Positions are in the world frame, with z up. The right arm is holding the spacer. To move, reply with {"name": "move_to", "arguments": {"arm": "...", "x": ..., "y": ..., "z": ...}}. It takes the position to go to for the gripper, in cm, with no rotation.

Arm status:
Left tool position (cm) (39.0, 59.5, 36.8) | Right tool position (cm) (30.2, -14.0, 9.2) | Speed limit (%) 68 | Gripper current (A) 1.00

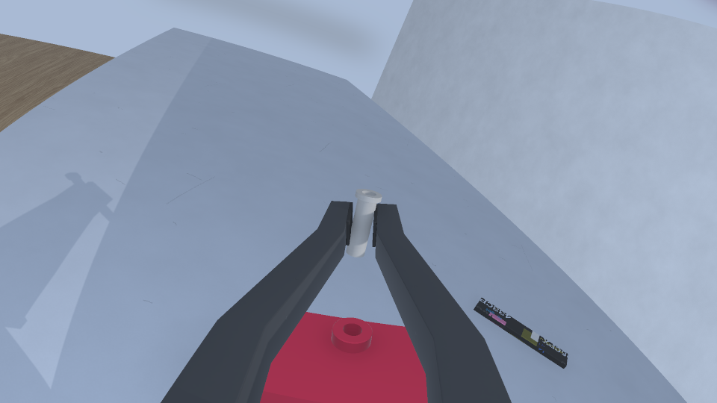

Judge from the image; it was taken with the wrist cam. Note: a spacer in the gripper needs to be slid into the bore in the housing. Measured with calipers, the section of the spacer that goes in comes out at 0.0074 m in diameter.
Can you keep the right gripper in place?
{"name": "move_to", "arguments": {"arm": "right", "x": 30.2, "y": -14.0, "z": 9.2}}
